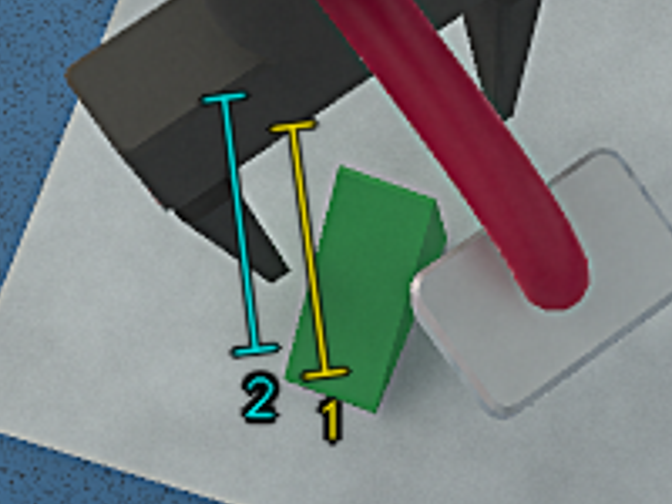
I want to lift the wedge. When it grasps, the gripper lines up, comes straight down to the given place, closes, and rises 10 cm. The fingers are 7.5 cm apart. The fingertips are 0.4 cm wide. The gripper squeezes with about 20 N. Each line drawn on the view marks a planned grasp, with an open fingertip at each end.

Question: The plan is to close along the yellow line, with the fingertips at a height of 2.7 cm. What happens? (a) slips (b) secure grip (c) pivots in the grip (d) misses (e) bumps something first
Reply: d
